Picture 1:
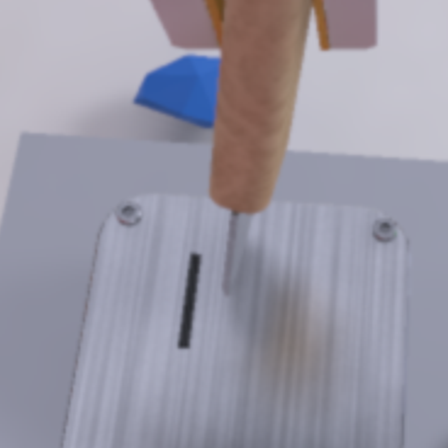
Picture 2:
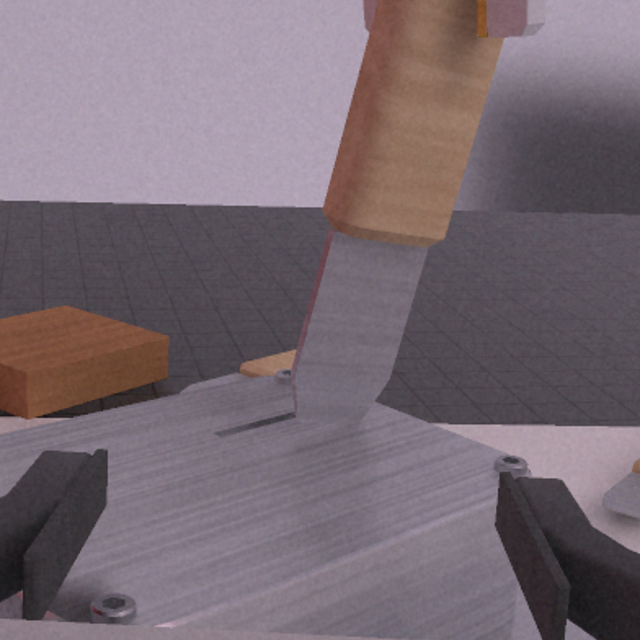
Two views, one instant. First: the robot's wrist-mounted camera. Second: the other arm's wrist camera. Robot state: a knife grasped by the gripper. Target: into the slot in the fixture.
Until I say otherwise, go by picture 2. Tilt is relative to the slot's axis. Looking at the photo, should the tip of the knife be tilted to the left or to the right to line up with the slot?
To the right.

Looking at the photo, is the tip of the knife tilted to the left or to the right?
To the left.

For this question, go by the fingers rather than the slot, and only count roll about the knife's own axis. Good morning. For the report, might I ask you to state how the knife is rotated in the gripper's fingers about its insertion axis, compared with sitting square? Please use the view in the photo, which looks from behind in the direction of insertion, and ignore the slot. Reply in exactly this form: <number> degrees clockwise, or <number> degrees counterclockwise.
9 degrees clockwise

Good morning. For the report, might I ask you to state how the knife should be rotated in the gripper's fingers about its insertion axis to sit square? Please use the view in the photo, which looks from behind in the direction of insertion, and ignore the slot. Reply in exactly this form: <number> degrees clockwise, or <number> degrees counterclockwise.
9 degrees counterclockwise

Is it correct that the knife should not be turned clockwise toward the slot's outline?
Yes

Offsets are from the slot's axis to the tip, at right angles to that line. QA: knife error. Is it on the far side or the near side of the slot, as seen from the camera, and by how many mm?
Near side, 1.6 mm

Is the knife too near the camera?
Yes

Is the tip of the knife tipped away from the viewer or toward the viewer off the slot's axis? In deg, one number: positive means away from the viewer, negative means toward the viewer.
-1
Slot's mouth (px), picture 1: (189, 300)
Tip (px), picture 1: (235, 270)
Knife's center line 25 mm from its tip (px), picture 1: (245, 193)
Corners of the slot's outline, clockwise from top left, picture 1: (190, 253), (201, 253), (189, 348), (177, 348)
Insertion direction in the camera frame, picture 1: [-0.08, 0.42, 0.91]
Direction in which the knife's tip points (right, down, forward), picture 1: [-0.21, 0.54, 0.82]
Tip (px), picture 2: (328, 421)
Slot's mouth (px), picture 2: (265, 422)
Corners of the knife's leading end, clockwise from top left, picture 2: (295, 420), (357, 421), (359, 423), (298, 422)
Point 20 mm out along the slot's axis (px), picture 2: (270, 302)
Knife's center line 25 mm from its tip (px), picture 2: (370, 274)
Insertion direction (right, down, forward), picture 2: [-0.07, 0.95, 0.31]
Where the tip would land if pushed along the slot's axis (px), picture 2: (327, 429)
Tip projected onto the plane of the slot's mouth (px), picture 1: (235, 273)
